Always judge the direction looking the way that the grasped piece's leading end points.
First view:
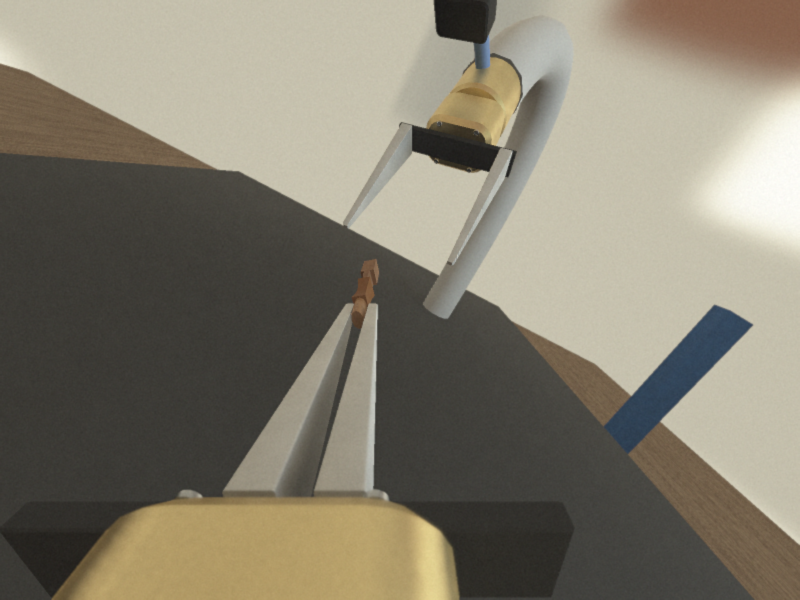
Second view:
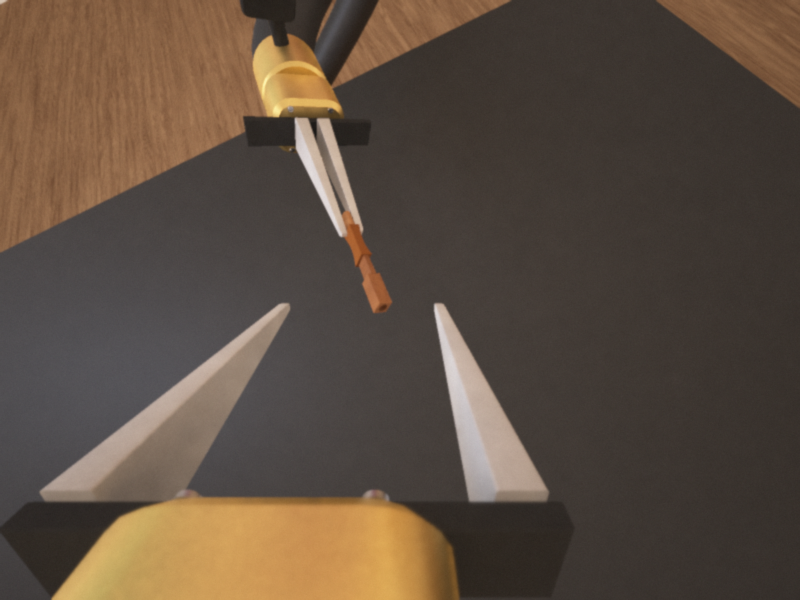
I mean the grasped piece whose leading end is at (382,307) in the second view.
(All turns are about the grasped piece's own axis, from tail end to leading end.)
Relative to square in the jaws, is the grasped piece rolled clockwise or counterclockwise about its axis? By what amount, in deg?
counterclockwise, 11°
